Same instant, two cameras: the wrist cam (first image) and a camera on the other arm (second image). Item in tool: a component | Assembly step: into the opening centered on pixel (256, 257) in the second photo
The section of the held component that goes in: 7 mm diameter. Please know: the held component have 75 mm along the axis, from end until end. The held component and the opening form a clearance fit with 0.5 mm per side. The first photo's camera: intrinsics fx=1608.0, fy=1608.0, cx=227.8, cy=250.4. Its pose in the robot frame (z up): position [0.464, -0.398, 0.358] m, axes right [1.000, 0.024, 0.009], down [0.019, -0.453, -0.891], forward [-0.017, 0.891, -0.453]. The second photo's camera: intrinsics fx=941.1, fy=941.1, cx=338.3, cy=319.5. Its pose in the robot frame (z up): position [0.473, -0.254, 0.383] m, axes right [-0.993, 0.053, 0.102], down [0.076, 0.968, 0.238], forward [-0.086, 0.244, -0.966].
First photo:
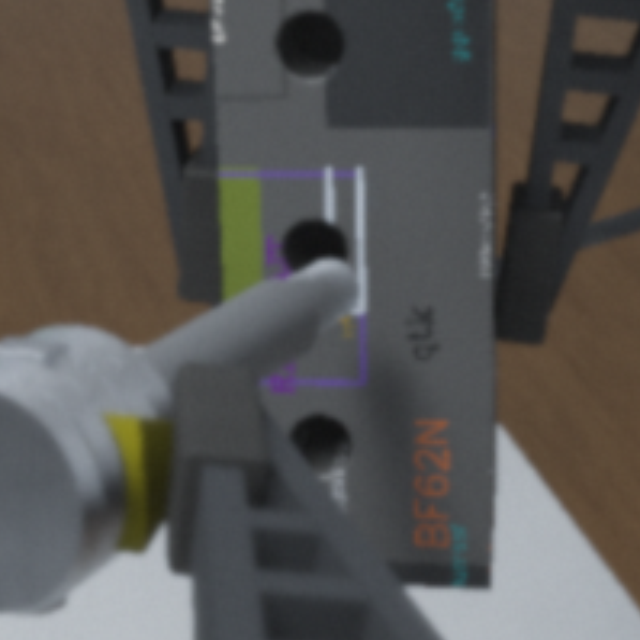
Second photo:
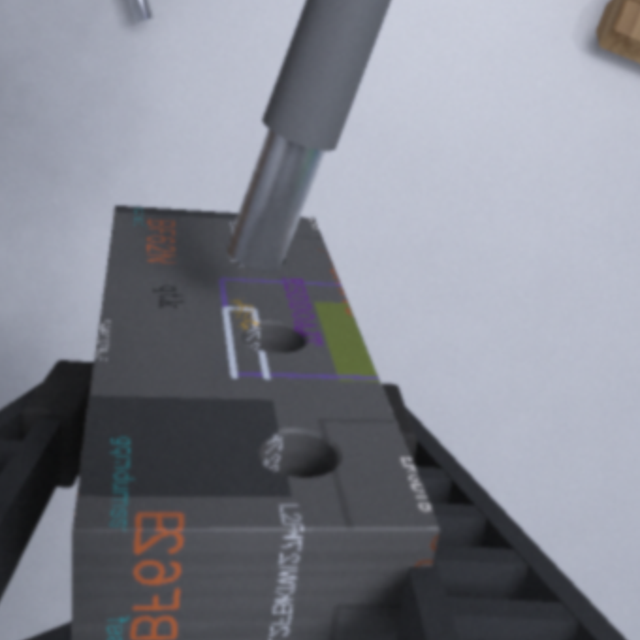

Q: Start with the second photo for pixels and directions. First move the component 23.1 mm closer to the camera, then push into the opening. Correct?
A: Not yet. That move goes the wrong way. Tilt the component's rear end 14° left, pivoting on its tip. Shift the component 23.1 mm farther from the camera. Then push it straight in.
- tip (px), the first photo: (332, 288)
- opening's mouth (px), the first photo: (320, 446)
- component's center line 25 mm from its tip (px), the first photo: (247, 339)
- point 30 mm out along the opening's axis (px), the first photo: (285, 546)
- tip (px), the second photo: (253, 257)
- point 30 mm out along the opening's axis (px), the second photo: (276, 48)
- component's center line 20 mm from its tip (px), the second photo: (311, 102)
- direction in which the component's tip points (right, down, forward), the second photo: [-0.36, 0.84, 0.42]
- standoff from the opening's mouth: 9.5 mm
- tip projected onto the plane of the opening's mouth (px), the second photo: (246, 328)
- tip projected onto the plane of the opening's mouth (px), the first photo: (341, 268)
